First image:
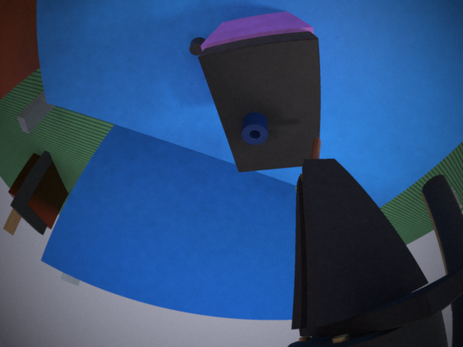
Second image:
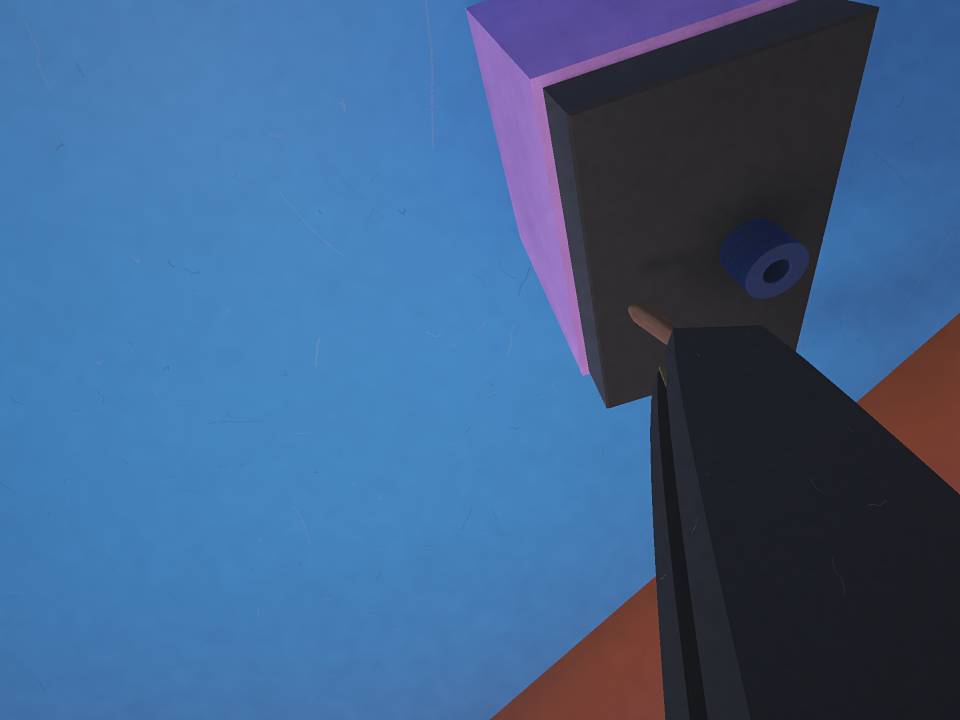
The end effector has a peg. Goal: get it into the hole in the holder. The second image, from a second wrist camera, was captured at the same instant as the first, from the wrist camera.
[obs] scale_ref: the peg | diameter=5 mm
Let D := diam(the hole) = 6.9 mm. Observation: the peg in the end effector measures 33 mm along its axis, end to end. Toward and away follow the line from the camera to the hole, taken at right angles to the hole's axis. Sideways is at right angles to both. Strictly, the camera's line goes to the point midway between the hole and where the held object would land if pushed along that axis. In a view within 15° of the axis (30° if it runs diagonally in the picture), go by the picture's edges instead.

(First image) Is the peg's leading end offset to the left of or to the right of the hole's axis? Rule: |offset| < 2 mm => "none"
Right

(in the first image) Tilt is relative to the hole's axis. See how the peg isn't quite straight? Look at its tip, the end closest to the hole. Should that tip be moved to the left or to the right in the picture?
Left

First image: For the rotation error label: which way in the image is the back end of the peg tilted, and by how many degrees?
Left, 16°

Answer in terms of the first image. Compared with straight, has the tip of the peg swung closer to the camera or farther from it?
closer

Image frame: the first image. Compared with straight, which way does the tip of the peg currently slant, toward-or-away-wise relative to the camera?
Toward the camera
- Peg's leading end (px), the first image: (317, 138)
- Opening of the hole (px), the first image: (254, 135)
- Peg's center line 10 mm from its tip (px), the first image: (316, 149)
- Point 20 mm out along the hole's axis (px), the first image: (254, 157)
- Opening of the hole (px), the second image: (776, 271)
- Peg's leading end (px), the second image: (632, 308)
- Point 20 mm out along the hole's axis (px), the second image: (828, 319)
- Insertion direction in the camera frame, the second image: [-0.17, -0.67, 0.72]
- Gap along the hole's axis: 3 mm
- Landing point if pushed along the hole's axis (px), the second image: (628, 301)
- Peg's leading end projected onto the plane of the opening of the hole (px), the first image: (316, 135)
